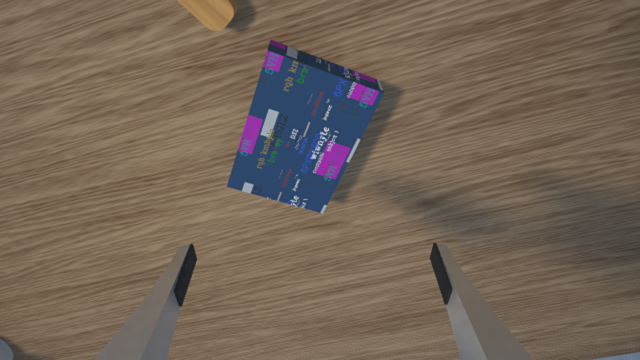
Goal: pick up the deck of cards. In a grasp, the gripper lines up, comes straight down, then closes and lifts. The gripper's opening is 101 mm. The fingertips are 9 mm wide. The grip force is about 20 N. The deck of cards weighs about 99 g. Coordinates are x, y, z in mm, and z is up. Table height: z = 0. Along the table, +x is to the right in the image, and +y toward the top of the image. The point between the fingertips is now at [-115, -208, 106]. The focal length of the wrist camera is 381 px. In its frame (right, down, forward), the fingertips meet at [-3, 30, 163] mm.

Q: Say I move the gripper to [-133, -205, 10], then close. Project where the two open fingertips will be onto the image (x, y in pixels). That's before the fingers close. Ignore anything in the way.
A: [203, 134] and [365, 134]

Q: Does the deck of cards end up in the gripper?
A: Yes.
